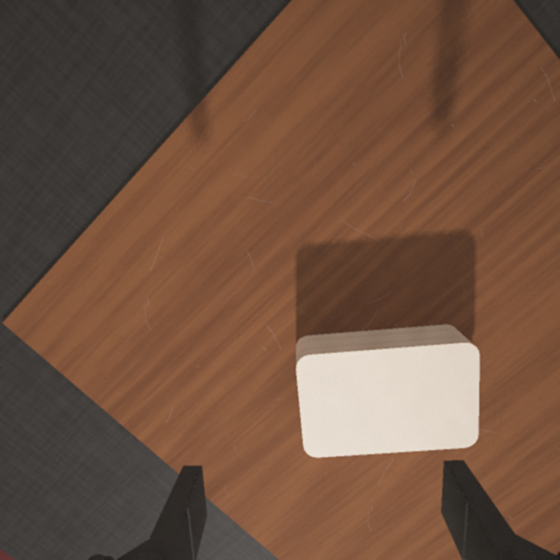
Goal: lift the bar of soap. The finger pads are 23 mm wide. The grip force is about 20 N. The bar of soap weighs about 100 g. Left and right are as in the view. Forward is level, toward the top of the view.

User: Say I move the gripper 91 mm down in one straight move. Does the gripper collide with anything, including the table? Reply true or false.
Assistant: true
